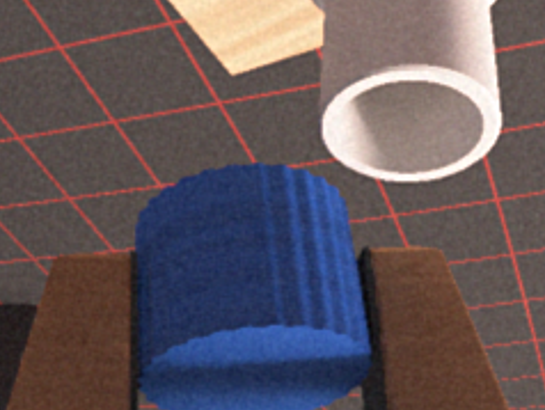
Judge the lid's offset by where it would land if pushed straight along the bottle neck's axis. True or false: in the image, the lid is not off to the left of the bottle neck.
False
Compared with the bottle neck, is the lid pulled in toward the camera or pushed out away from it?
Pushed out
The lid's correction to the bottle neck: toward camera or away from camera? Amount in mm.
Toward camera, 14 mm.
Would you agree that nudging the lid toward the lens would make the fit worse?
No
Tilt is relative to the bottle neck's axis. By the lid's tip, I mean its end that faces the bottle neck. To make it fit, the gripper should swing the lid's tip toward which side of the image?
Right
